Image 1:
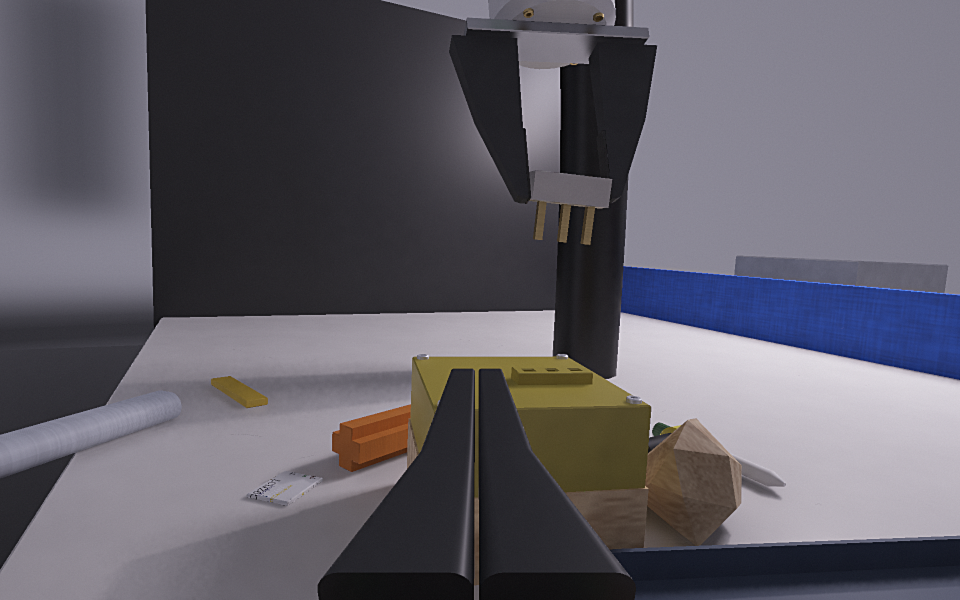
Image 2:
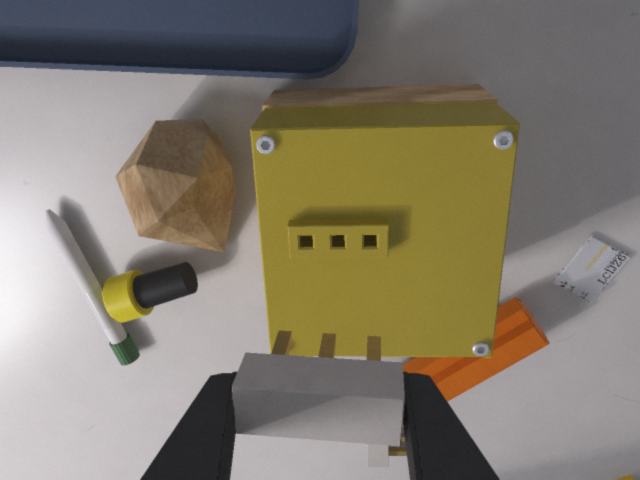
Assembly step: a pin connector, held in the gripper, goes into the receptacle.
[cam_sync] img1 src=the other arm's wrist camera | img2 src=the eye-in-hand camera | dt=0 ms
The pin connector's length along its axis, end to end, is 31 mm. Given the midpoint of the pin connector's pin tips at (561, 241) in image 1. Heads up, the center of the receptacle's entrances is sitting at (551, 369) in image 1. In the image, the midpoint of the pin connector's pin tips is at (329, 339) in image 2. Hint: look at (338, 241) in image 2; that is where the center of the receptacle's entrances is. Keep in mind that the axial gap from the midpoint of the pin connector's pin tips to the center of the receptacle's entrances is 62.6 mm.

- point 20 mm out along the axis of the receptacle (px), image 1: (554, 329)
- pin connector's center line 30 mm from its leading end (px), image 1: (569, 178)
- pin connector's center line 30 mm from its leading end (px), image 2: (317, 413)
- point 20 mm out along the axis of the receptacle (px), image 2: (336, 266)
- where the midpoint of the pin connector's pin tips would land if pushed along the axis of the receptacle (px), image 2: (335, 240)
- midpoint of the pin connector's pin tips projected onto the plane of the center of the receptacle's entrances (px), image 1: (553, 369)
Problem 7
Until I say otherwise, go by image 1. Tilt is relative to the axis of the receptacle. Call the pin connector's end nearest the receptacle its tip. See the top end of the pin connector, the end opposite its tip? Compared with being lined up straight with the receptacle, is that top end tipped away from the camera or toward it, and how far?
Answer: Toward the camera, 2 degrees.
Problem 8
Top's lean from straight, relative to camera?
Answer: 2° toward the camera.
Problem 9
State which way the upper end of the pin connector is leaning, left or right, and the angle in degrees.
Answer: Right, 4 degrees
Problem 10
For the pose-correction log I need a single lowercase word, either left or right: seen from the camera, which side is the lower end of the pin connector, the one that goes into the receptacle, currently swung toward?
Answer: left
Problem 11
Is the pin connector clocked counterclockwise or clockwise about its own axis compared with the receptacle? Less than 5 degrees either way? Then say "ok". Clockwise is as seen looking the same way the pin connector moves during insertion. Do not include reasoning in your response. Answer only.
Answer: ok
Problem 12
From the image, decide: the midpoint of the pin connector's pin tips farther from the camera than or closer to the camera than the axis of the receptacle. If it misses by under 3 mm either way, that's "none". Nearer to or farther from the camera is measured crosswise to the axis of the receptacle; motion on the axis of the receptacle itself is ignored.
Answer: none
